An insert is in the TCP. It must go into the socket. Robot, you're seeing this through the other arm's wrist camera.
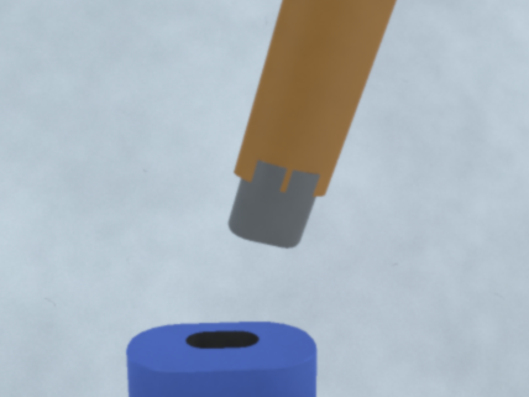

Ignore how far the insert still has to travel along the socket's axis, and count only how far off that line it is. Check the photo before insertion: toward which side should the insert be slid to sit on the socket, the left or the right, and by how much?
The left, 5.7 mm

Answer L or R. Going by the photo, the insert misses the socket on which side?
R

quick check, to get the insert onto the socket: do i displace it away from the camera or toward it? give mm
away from the camera, 4.5 mm

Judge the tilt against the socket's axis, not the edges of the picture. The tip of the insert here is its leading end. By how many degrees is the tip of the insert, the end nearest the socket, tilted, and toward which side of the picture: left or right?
16° to the left

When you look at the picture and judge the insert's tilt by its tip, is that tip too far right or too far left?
The tip is too far left.

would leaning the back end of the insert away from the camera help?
yes

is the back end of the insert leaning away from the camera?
no
